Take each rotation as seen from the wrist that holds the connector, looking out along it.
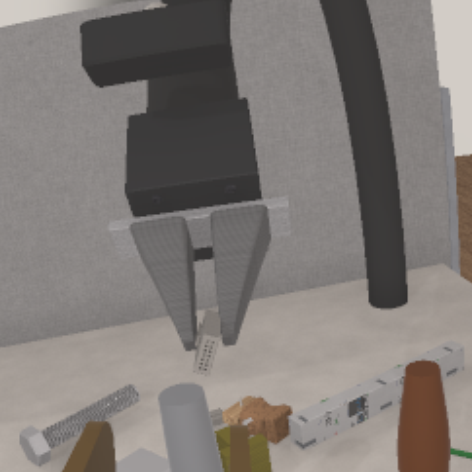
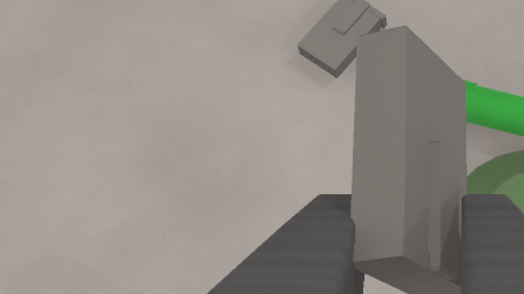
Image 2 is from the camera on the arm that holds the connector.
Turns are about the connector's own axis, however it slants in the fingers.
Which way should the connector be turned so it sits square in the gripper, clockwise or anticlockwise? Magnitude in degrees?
clockwise, 23°
